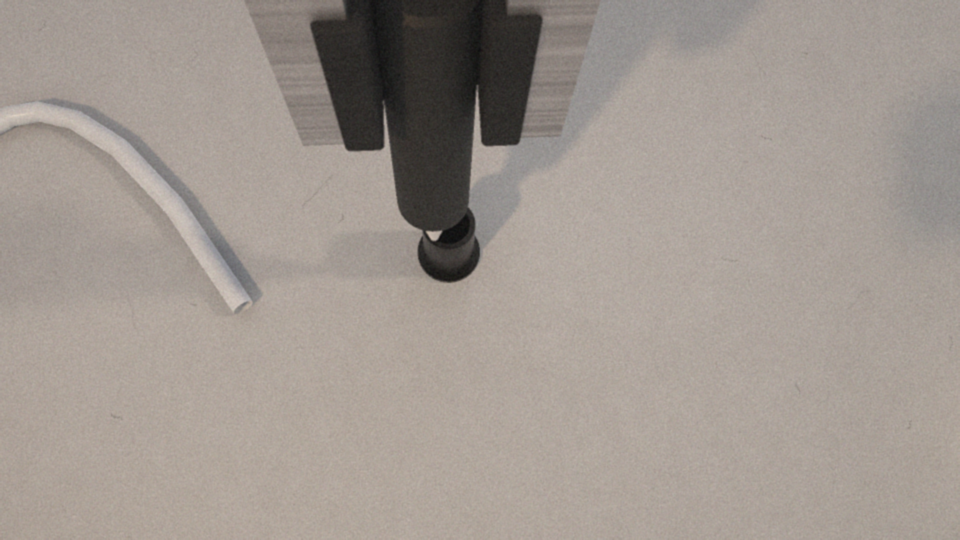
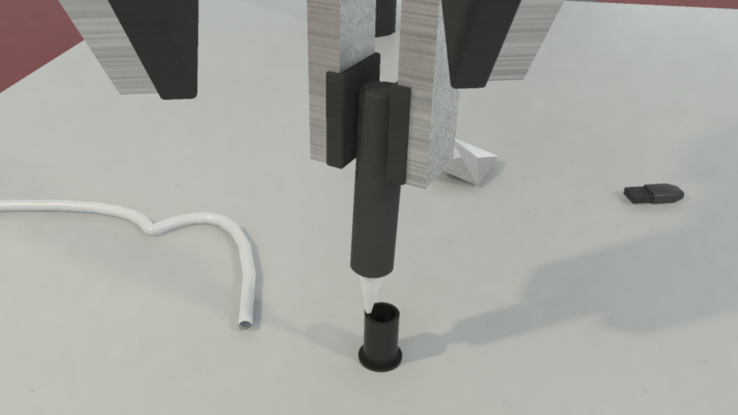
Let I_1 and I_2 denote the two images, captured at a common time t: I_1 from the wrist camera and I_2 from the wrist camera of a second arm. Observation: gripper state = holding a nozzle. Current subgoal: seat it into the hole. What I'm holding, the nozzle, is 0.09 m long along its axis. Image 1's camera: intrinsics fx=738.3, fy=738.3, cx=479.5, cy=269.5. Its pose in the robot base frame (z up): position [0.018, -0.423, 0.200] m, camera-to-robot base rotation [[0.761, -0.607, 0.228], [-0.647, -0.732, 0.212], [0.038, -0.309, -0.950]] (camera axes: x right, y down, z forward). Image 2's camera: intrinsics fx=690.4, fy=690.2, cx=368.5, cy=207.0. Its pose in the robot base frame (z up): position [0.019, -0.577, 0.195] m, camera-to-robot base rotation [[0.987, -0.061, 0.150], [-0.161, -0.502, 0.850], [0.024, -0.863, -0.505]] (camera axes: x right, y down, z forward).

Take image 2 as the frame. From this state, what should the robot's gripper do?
Tilt the nozzle's tail end 2.7° toward the camera, pivoting on its tip. Shift the nozzle 5.3 mm right and 2.1 mm away from the camera. Then guide it straight in.
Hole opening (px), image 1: (448, 223)
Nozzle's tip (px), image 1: (434, 236)
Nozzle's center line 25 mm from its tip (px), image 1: (432, 191)
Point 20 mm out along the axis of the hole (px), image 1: (448, 192)
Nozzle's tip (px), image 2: (368, 311)
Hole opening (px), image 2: (382, 313)
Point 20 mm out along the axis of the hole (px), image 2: (383, 271)
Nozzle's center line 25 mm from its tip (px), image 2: (372, 256)
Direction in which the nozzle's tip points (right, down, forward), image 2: [-0.06, 0.88, 0.46]
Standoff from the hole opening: 2.2 mm
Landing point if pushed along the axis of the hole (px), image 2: (368, 316)
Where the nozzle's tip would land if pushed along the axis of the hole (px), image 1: (434, 239)
